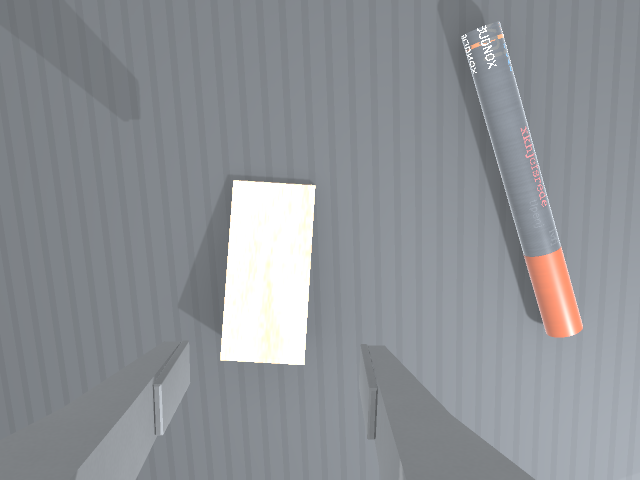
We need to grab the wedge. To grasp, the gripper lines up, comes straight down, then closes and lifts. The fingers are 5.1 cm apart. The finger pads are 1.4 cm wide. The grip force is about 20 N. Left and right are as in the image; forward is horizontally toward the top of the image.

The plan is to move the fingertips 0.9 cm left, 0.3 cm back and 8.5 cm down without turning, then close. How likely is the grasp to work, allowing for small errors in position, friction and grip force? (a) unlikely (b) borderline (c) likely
c

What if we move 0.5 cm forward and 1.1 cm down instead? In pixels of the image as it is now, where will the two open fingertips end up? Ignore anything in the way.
(197, 332) and (357, 335)

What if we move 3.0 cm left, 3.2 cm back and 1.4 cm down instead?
(115, 433) and (266, 436)

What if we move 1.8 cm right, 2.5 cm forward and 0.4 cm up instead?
(244, 284) and (423, 288)

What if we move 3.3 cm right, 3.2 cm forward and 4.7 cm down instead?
(303, 229) and (438, 232)

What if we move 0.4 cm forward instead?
(189, 347) and (359, 351)

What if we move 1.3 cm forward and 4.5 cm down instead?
(216, 279) and (351, 282)

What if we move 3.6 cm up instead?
(154, 424) and (370, 428)

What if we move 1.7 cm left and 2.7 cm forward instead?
(128, 274) and (303, 278)
